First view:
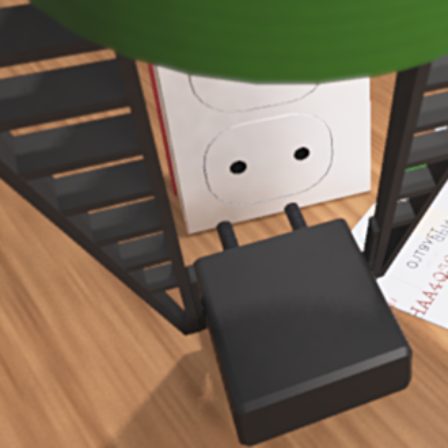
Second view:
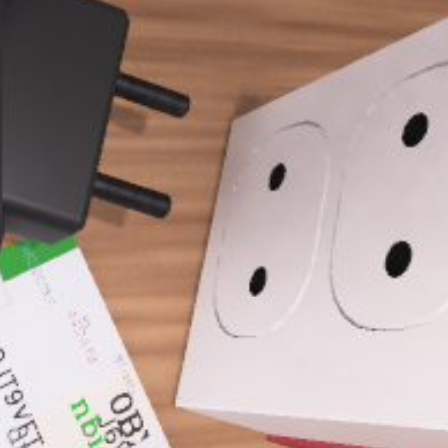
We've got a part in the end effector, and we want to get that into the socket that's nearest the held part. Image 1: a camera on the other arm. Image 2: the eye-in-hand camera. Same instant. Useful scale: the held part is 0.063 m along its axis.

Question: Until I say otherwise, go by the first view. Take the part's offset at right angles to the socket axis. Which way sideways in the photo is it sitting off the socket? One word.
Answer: left
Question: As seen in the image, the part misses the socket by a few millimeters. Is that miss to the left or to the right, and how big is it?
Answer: To the left, 9 mm
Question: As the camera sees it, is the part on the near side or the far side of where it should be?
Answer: the far side
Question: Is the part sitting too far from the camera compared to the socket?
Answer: Yes
